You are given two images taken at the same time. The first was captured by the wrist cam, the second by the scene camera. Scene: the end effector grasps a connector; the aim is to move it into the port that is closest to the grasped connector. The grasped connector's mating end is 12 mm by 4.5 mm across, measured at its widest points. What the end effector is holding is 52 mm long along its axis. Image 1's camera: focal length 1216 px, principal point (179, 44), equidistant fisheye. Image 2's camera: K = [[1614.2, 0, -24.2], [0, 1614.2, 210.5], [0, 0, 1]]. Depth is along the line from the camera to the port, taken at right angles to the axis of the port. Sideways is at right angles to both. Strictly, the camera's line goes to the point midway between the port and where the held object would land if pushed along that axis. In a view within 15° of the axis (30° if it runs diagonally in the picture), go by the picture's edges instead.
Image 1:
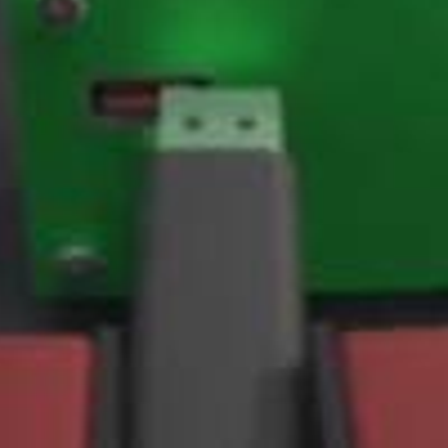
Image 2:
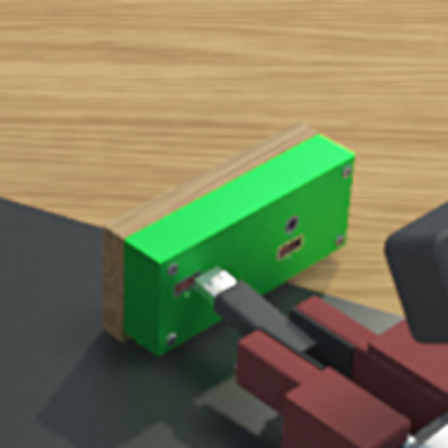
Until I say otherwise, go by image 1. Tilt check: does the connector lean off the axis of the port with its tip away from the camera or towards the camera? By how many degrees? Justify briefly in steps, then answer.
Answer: If it were straight, the connector would be seen about 34° from end-on
It's seen about 41° from end-on
Its tail end leans 41 - 34 = 7° away from the camera, so its tip points towards the camera
Final answer: towards, 7°

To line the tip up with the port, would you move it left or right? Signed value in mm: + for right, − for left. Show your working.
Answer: Tip at (220, 103), port at (149, 99)
Gap along the axis ≈ 2.0 mm
Pushed straight in, it lands at (219, 93)
Its miss has a component of 69.7 px right
Scale that way ≈ 9.51 px/mm
Offset = 69.7 / 9.51 = 7.3 mm
Final answer: -7.3

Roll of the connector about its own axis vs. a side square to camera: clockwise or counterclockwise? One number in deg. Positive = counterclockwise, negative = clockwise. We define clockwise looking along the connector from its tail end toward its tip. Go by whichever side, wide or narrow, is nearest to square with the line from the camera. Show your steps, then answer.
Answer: Across its tip, its midline runs from (162, 103) to (277, 104)
Square to the camera, that would run from (162, 103) to (277, 104)
So it's rolled about 0°
Final answer: 0

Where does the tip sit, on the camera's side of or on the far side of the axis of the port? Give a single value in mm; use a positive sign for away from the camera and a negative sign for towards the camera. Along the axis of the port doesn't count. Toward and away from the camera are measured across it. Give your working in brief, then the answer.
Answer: Image 1: tip at (220, 103), port at (149, 99)
Image 2: tip at (205, 276), port at (187, 283)
Let g be the gap along the axis, d the offset away from image 1's camera, and s the offset to the right in image 1
s ≈ 7.3 mm
In image 1 it looks 0.3 mm out along the axis: 0.55 g + 0.83 d - 0.04 s = 0.3
In image 2 it looks 4.1 mm out along the axis: 0.83 g + 0.41 d + 0.37 s = 4.1
Solving: g = 2.0 mm, d = -0.6 mm
Final answer: -0.6

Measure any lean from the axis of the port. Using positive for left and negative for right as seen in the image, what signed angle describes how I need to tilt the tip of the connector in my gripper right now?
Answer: 2°

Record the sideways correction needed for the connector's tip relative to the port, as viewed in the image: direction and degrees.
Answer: Left, 2°

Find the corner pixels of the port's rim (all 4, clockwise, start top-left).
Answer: (89, 80), (209, 78), (209, 118), (91, 119)

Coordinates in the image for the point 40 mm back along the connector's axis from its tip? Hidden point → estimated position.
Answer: (215, 426)

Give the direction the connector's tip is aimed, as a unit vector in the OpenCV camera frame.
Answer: [0.03, -0.61, 0.79]

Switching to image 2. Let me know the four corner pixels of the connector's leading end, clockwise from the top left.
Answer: (194, 278), (217, 266), (216, 275), (192, 287)

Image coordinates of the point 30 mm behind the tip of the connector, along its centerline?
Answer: (260, 323)

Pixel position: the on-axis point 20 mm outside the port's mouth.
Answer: (225, 309)

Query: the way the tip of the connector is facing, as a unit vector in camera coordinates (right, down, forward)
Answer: [-0.58, -0.54, 0.60]

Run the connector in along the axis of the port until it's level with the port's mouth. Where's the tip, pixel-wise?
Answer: (201, 274)

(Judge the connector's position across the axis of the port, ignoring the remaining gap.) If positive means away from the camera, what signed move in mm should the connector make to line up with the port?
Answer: -4.4 mm

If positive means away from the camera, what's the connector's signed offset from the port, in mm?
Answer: +4.4 mm

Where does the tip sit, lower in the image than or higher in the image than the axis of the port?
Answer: higher

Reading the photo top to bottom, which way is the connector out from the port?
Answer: Toward the top
